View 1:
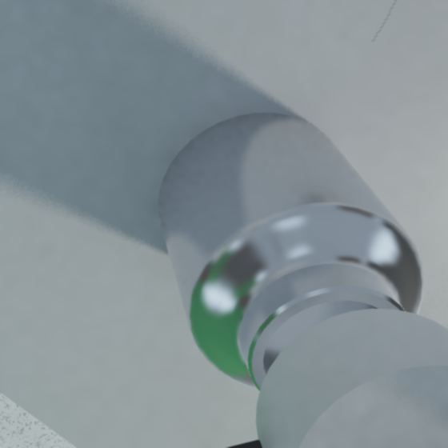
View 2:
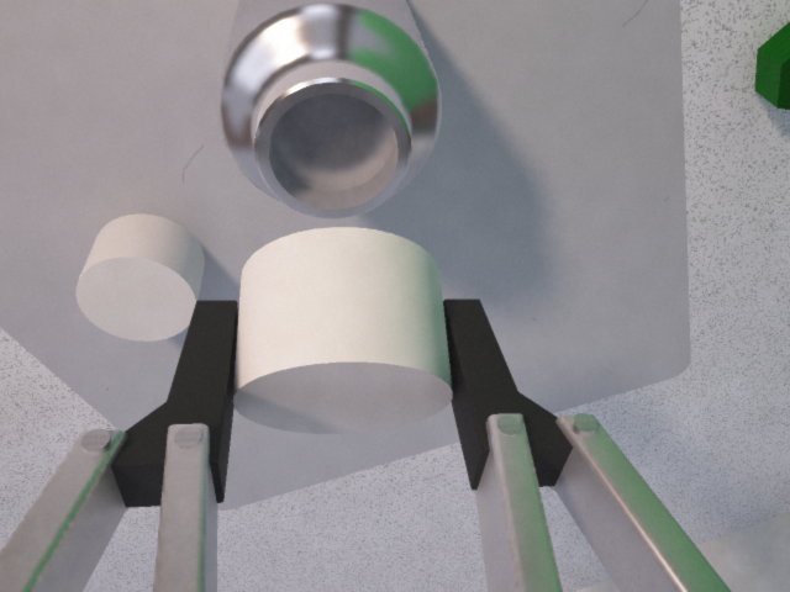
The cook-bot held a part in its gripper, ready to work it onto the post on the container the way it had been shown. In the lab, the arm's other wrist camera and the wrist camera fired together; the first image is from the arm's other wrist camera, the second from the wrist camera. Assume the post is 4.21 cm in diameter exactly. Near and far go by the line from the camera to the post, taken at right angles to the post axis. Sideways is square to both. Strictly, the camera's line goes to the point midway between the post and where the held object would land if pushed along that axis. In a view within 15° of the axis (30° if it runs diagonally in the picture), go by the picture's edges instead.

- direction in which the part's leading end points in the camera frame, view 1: [0.11, -0.19, 0.98]
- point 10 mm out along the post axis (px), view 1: x=344, y=381
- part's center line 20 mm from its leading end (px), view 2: x=343, y=359
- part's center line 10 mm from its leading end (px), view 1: x=389, y=440

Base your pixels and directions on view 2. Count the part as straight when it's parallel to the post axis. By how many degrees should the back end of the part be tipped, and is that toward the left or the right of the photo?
2.7°, toward the right.
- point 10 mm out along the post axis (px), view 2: x=335, y=174
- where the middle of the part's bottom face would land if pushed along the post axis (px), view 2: x=336, y=202
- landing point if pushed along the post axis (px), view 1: x=317, y=312
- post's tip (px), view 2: x=334, y=155
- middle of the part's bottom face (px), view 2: x=342, y=282
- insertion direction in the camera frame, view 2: [-0.11, -0.66, 0.74]

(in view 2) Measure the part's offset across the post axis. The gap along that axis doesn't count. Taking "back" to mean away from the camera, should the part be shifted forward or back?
forward

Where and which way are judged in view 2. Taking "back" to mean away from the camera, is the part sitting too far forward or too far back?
too far back
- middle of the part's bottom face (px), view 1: x=372, y=417

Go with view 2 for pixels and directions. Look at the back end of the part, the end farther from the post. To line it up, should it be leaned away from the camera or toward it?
Toward it

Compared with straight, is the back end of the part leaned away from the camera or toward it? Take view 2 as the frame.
Away from the camera
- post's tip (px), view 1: x=330, y=354
